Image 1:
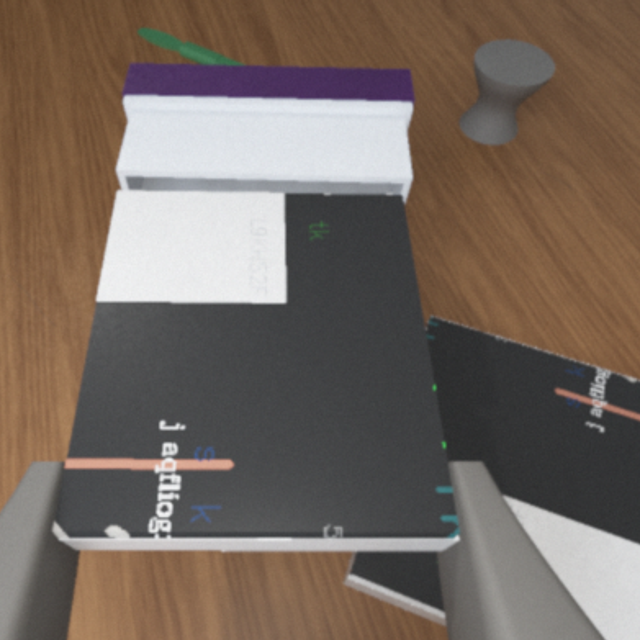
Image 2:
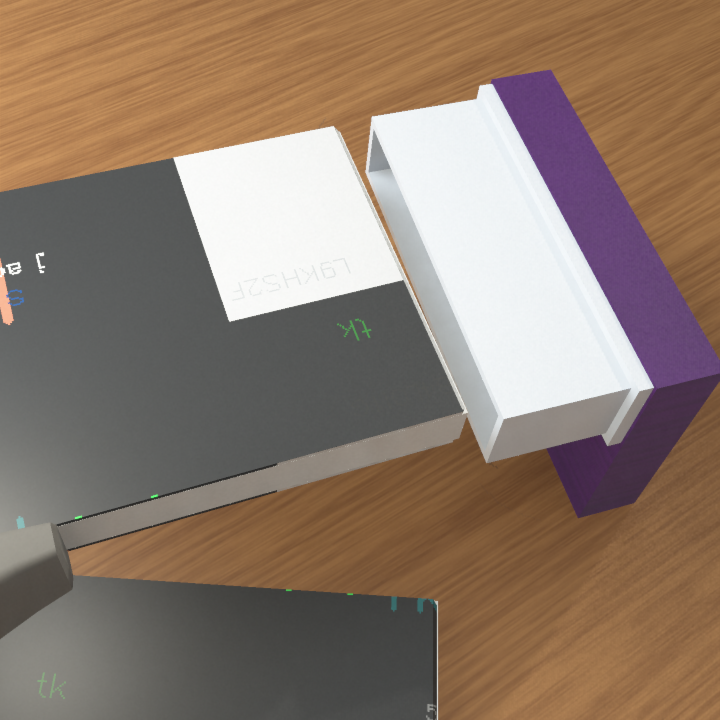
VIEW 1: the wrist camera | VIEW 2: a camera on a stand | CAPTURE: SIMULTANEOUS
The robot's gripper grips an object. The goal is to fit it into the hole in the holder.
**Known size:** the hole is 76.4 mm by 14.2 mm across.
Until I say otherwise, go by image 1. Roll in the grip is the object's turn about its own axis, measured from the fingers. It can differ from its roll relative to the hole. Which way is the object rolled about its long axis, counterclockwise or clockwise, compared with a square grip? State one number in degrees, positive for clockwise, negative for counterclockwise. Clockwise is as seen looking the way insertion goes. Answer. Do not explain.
+0.9

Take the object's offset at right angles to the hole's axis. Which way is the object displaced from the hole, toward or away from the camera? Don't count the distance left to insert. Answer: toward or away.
toward

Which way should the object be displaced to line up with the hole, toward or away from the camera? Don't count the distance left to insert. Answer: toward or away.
away

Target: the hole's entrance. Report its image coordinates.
(263, 200)

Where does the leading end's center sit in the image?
(260, 207)

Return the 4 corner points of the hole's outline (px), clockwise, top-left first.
(124, 175), (404, 183), (392, 222), (136, 215)

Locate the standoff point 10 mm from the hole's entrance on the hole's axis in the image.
(262, 225)

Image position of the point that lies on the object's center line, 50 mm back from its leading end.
(259, 366)

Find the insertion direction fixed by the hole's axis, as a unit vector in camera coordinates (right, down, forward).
[0.04, -0.89, 0.46]

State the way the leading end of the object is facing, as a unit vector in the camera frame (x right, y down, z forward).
[0.00, -0.89, 0.46]

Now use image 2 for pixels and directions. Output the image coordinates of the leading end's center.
(394, 273)

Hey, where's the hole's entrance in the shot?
(425, 280)

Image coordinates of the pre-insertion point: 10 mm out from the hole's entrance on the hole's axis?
(380, 289)

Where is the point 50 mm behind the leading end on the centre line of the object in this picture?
(155, 330)

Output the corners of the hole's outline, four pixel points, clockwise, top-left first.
(373, 128), (498, 415), (484, 451), (368, 172)

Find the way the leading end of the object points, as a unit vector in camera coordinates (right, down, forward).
[0.94, -0.24, 0.24]

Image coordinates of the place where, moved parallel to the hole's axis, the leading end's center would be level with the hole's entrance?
(427, 266)

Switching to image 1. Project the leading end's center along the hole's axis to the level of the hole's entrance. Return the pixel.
(261, 189)

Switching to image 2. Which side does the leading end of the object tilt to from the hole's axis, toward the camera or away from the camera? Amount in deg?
away, 1.3 degrees
